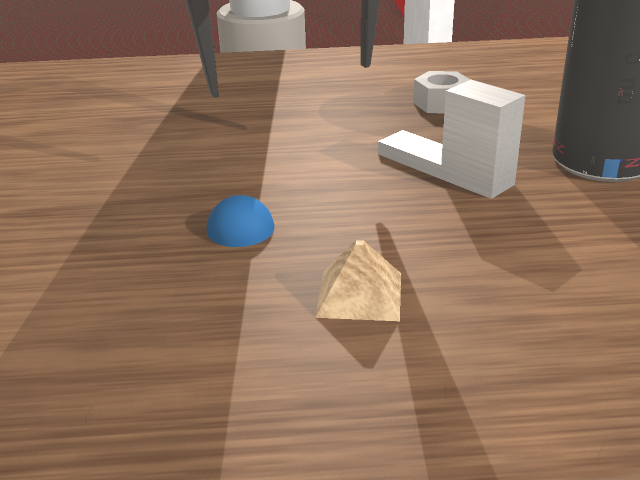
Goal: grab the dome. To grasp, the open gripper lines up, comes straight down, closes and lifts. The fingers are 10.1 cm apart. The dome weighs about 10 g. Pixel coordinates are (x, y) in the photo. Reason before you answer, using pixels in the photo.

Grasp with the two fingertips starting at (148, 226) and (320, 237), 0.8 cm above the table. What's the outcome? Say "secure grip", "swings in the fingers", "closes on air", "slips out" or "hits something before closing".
Way in: clear.
The fingers overlap it by 0.7 cm from their tips.
They meet a corner or a slope.
That's too steep for friction to hold.
Answer: slips out
